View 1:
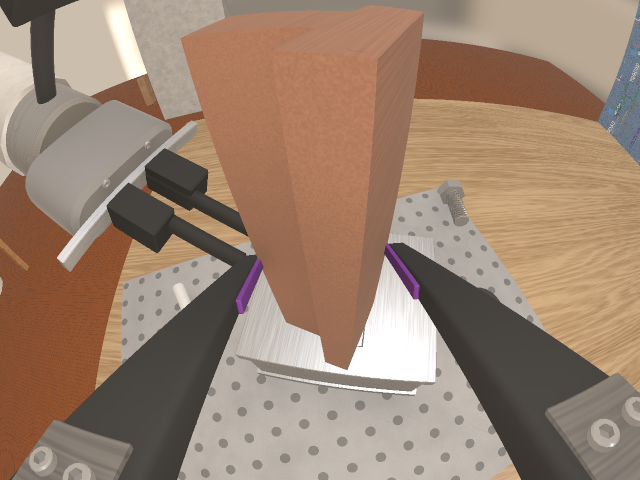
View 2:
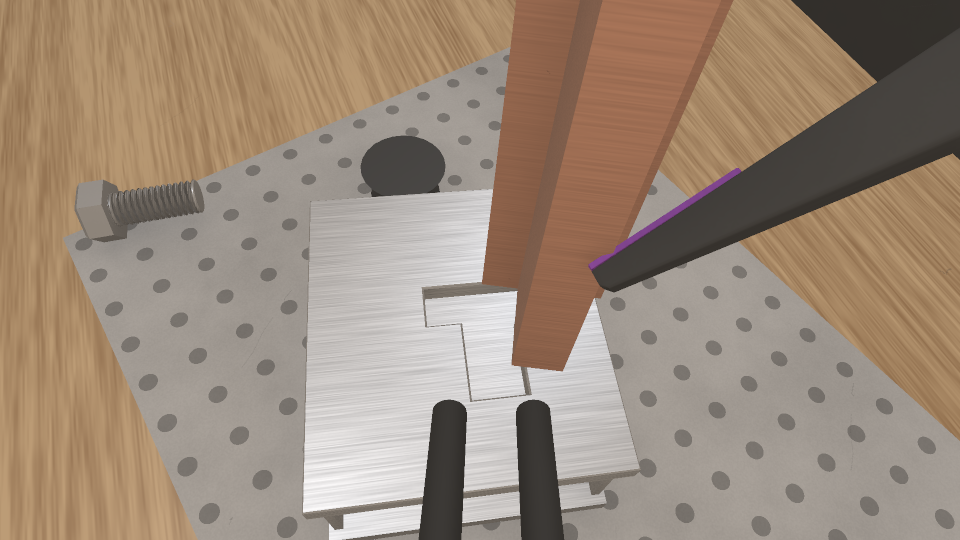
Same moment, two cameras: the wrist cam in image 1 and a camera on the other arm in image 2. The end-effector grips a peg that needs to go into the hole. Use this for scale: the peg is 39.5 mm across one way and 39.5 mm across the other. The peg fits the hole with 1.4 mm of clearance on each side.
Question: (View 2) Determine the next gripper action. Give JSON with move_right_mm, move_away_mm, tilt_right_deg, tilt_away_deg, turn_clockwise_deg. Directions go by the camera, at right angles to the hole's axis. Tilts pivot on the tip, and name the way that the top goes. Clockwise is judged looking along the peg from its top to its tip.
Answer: {"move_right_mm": -13.9, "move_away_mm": -5.7, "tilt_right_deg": -1, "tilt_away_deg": -1, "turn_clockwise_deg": -13}
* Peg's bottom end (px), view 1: (325,323)
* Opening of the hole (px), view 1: (330,307)
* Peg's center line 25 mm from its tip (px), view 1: (323,303)
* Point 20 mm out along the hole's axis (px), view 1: (328,292)
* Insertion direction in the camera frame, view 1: [0.05, 0.60, 0.80]
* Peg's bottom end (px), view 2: (540,312)
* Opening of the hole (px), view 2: (491,336)
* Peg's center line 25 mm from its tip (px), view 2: (552,269)
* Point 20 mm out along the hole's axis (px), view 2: (495,307)
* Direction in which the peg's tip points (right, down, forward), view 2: [-0.08, 0.55, 0.83]
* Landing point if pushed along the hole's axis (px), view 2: (535,330)
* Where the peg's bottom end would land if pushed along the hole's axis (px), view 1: (327,331)
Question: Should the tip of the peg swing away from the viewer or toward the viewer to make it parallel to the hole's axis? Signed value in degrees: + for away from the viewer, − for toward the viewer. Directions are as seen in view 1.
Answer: -1.2
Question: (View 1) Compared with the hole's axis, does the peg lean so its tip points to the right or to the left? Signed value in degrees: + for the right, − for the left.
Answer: -0.4
